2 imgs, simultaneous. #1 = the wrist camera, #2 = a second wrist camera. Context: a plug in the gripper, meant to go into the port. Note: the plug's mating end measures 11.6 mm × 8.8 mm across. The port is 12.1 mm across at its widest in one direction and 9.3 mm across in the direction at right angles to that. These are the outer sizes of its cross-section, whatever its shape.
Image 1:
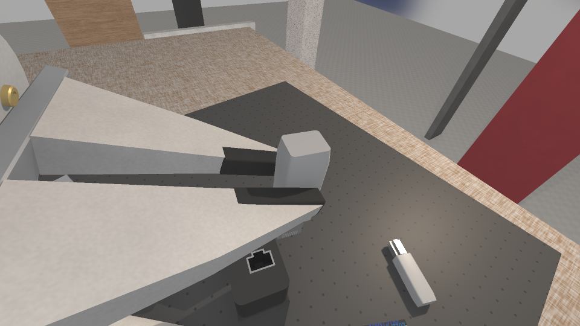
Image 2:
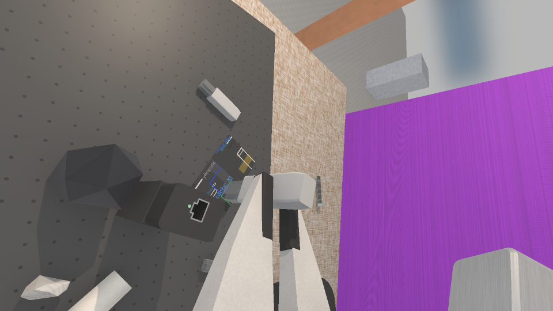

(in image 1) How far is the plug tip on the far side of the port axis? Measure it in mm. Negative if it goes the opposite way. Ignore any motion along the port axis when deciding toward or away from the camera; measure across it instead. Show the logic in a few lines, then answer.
Image 1: tip at (286, 230), port at (260, 261)
Image 2: tip at (231, 192), port at (200, 210)
Let g be the gap along the axis, d the offset away from image 1's camera, and s the offset to the right in image 1
s ≈ 12.8 mm
In image 1 it looks 12.9 mm out along the axis: 0.39 g + 0.92 d - 0.11 s = 12.9
In image 2 it looks 15.4 mm out along the axis: 0.49 g - 0.74 d + 0.45 s = 15.4
Solving: g = 26.3 mm, d = 4.4 mm
Final answer: 4.4
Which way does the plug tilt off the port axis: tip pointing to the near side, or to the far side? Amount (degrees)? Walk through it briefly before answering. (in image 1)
Tip at (286, 230)
50 mm back along its center line: (302, 156)
If it were straight, that would be at (295, 154)
The difference has a component of 1.0 px to the near side
At about 2.05 px/mm, that's 1.0 / 2.05 = 0.5 mm
Its back end leans asin(0.5 / 50) = 1° that way, so its tip points to the far side
Final answer: 1 degree to the far side
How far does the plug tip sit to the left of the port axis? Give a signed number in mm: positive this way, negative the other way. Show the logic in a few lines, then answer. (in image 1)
Tip at (286, 230), port at (260, 261)
Gap along the axis ≈ 26.3 mm
Pushed straight in, it lands at (284, 254)
Its miss has a component of 23.2 px right
Scale that way ≈ 1.82 px/mm
Offset = 23.2 / 1.82 = 12.7 mm
Final answer: -12.7
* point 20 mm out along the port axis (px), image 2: (216, 212)
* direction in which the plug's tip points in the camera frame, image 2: [-0.75, 0.11, 0.65]
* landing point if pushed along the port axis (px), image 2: (208, 191)
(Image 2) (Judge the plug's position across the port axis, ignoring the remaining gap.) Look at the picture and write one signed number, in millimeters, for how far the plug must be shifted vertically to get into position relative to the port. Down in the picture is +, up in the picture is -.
+12.9 mm
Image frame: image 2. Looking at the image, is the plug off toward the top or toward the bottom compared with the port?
It's off toward the top of the image.
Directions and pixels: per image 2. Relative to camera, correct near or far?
Near
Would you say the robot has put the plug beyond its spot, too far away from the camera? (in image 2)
Yes
